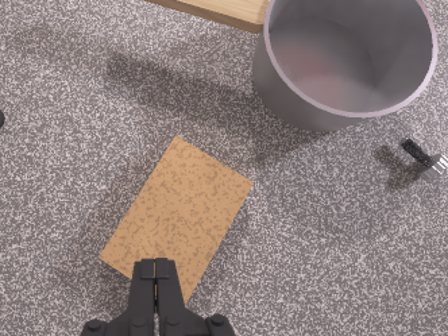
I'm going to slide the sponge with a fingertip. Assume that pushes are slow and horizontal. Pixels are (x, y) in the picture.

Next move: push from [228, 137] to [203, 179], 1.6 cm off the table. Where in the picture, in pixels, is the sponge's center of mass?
[177, 220]

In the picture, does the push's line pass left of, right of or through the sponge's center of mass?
Through it

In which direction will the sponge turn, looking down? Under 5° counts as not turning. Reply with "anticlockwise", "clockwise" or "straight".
straight
